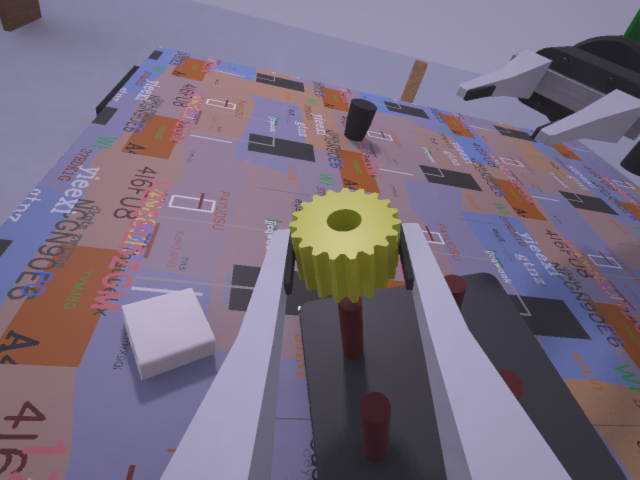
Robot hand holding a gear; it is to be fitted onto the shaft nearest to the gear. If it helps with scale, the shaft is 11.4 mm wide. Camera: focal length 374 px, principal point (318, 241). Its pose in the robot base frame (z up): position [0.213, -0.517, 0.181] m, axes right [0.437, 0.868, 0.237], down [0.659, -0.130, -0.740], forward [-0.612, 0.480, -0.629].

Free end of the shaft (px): (349, 301)
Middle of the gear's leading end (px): (347, 263)
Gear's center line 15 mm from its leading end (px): (345, 236)
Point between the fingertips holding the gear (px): (345, 230)
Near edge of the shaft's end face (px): (350, 311)
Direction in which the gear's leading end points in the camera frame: [0.10, 0.73, 0.68]
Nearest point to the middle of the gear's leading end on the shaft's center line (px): (347, 264)
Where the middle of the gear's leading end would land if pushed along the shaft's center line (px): (349, 299)
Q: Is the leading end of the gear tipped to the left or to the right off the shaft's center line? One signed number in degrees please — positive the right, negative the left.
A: 0
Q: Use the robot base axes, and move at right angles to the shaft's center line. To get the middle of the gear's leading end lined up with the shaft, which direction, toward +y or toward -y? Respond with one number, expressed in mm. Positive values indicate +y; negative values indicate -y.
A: -0.4
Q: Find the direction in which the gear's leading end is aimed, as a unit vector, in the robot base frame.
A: [0.11, 0.32, -0.94]
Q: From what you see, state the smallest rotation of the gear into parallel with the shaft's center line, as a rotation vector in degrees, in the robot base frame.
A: [0, 0, 0]
